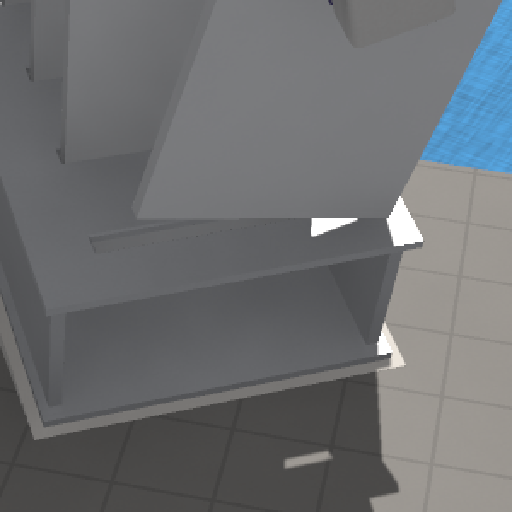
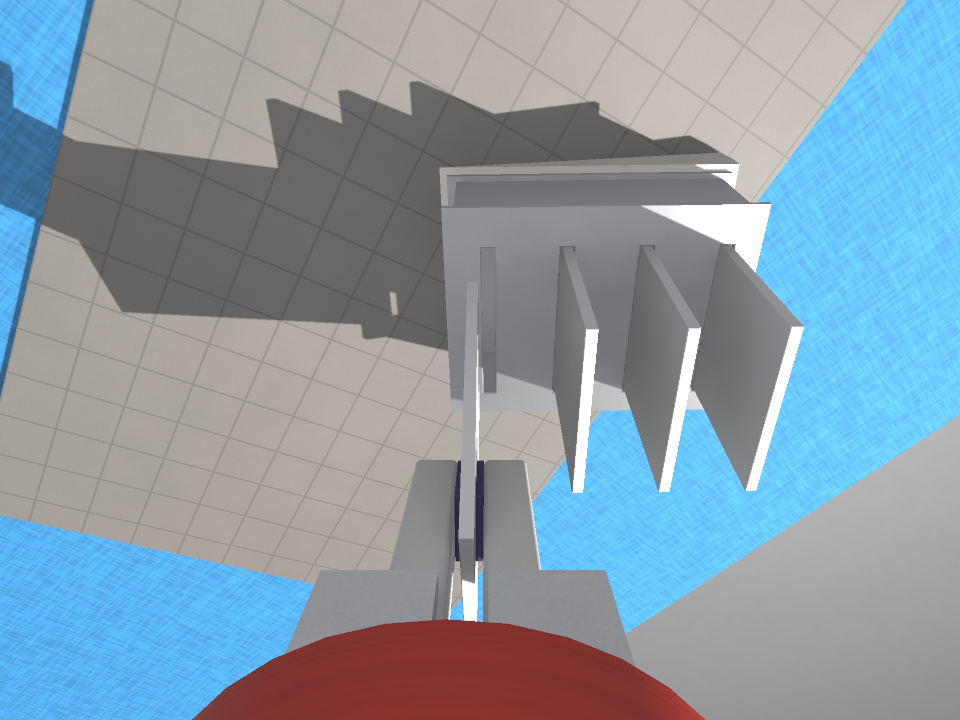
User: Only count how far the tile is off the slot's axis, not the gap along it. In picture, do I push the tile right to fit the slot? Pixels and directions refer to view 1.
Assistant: No

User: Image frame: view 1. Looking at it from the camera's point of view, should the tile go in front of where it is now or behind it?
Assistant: behind

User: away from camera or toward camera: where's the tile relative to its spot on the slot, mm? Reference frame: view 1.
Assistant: toward camera, 2.6 mm

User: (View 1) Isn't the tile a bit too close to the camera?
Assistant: Yes

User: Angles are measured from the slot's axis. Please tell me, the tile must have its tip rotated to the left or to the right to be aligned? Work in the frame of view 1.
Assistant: To the right.

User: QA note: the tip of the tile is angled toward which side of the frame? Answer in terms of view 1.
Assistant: Left

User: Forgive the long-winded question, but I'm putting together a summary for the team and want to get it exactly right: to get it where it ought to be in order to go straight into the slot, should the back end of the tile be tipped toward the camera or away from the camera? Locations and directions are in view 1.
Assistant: Toward

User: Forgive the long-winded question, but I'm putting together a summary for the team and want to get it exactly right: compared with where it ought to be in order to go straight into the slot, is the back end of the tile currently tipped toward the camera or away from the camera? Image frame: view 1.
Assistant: Away
